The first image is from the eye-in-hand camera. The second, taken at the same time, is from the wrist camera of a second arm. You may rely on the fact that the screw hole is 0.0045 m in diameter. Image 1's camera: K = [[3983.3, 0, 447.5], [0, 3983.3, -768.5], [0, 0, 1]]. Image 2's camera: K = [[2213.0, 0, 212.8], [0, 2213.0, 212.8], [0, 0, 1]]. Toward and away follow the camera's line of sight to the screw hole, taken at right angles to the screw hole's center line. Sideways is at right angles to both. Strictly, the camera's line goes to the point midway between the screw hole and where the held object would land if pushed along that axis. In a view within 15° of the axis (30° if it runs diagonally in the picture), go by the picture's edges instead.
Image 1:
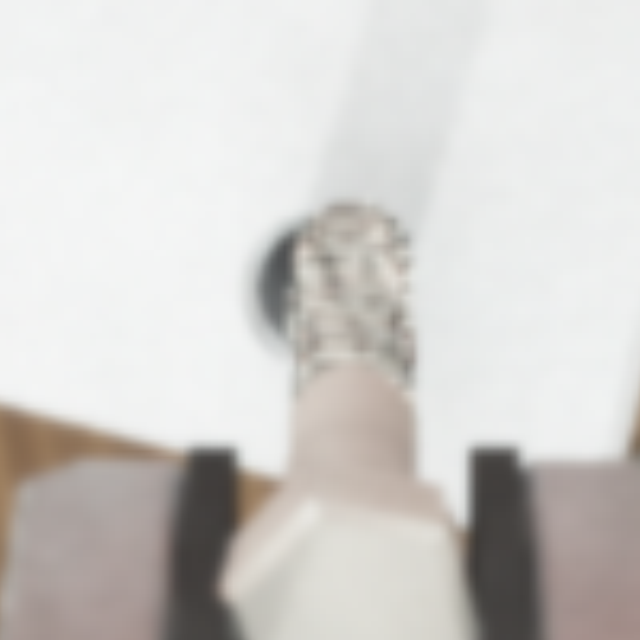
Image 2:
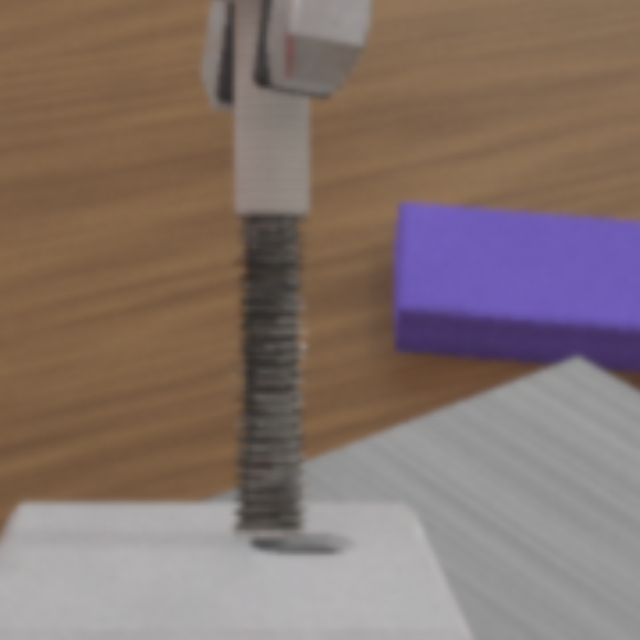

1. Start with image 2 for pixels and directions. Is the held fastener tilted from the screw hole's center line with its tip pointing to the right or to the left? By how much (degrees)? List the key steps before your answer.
Tip at (270, 534)
20 mm back along its center line: (271, 147)
If it were straight, that would be at (270, 146)
The difference has a component of 0.3 px to the right
At about 19.42 px/mm, that's 0.3 / 19.42 = 0.0 mm
Its rear end leans asin(0.0 / 20) = 0° that way
=> 0 degrees
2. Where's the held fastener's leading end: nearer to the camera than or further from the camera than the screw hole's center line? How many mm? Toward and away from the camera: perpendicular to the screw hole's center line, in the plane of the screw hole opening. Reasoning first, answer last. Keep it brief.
Image 2: tip at (270, 534), screw hole at (303, 543)
Image 1: tip at (353, 254), screw hole at (319, 293)
Let g be the gap along the axis, d the offset away from image 2's camera, and s the offset to the right in image 2
s ≈ -1.7 mm
In image 2 it looks 0.4 mm out along the axis: 0.98 g + 0.21 d = 0.4
In image 1 it looks 0.6 mm across the axis (right is positive): 1.0 d + 0.1 s = 0.6
Solving: g = 0.2 mm, d = 0.8 mm
=> 0.8 mm further
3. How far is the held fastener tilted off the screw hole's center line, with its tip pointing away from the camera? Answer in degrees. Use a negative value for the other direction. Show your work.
If it were straight, the held fastener would be seen about 78° from end-on
It's seen about 85° from end-on
Its rear end leans 85 - 78 = 7° further from the camera, so its tip points nearer to the camera
=> -7
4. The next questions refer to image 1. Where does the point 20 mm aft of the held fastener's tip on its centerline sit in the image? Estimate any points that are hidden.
(352, 471)
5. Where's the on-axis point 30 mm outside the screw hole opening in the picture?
(190, 623)
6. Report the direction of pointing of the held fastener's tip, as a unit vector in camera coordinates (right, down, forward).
[-0.02, -0.06, 1.00]
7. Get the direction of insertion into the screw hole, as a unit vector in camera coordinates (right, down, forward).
[0.08, -0.03, 1.00]
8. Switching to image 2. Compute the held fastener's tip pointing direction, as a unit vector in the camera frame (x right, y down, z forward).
[0.00, 1.00, -0.05]
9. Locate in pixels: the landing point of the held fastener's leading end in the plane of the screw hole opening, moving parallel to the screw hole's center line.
(270, 540)
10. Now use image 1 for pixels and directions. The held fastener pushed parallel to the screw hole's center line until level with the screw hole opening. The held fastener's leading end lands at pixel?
(354, 252)
